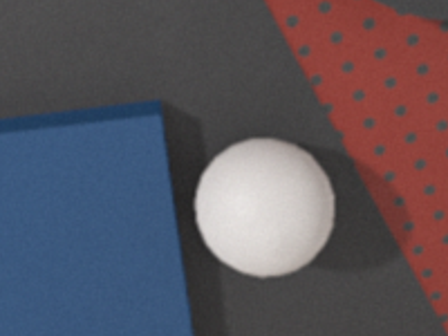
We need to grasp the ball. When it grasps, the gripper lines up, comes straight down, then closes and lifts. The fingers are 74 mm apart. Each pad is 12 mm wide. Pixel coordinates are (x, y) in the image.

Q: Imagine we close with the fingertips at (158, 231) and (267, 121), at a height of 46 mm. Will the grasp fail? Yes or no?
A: Yes
